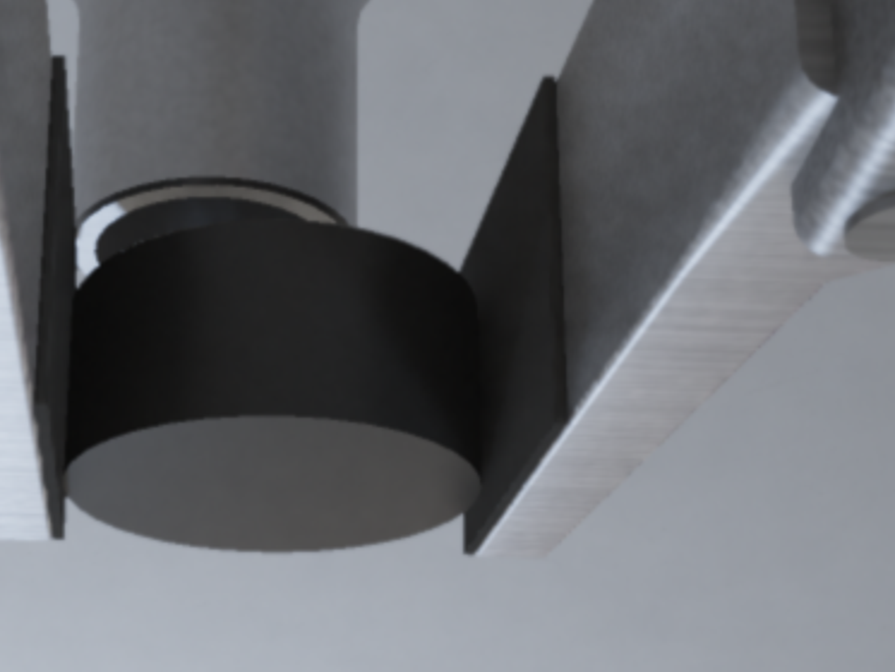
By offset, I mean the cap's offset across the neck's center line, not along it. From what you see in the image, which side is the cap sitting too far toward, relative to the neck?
The right
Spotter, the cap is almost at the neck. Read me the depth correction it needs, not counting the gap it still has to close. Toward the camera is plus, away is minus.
-4.9 mm
